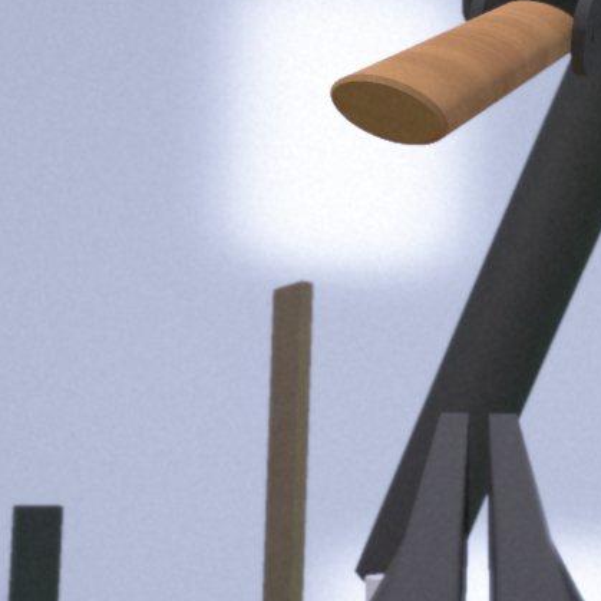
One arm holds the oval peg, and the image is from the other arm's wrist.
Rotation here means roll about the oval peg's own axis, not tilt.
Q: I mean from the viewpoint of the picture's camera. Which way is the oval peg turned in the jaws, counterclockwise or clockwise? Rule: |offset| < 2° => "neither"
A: Clockwise
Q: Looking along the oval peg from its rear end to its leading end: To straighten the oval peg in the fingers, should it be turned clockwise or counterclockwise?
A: Clockwise
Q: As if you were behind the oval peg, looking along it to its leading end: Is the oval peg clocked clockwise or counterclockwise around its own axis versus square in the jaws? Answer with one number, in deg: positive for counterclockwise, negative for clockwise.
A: 10.6
